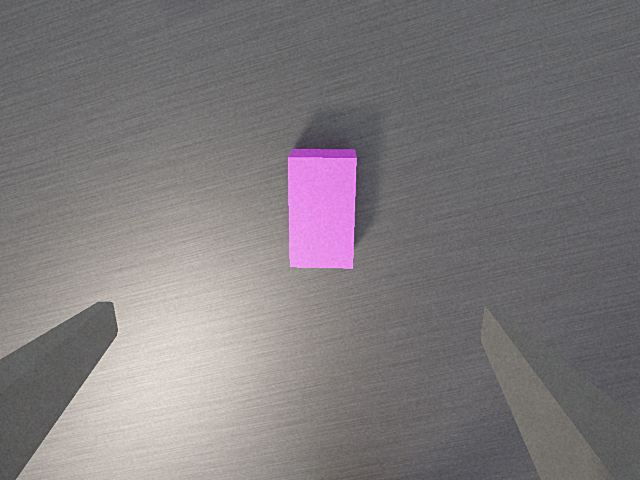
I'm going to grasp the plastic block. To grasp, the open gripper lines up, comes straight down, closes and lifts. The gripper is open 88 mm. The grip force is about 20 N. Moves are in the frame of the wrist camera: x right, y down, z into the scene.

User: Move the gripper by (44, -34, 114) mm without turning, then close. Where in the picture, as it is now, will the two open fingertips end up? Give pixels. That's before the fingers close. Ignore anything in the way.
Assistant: (308, 207) and (491, 208)

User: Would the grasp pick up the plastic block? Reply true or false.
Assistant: false
